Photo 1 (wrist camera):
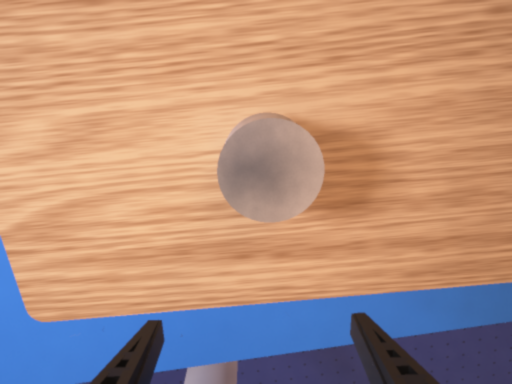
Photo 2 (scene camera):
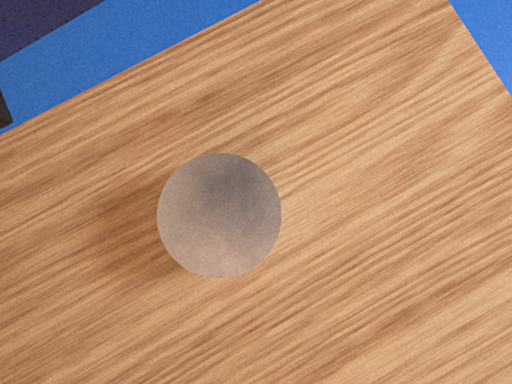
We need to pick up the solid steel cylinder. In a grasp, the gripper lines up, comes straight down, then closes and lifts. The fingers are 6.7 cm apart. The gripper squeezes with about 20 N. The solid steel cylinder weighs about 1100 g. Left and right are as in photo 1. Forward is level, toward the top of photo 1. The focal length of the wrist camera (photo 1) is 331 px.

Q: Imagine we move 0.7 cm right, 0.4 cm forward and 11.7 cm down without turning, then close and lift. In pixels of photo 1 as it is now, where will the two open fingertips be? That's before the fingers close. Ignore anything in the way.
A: (215, 208) and (312, 205)

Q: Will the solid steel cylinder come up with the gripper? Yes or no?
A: No

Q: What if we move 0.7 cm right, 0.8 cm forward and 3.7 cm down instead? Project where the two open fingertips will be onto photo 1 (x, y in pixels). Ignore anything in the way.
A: (198, 258) and (344, 253)

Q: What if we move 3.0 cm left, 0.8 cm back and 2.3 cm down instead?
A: (107, 309) and (263, 303)

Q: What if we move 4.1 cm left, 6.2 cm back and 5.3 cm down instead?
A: (122, 357) and (241, 353)

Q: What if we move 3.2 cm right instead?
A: (253, 329) and (438, 322)

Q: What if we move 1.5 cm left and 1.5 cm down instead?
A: (133, 305) and (301, 299)

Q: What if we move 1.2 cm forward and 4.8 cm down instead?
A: (186, 240) and (323, 236)

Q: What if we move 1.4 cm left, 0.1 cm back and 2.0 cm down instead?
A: (140, 298) and (302, 293)

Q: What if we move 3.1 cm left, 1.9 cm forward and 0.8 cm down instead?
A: (78, 270) and (263, 264)
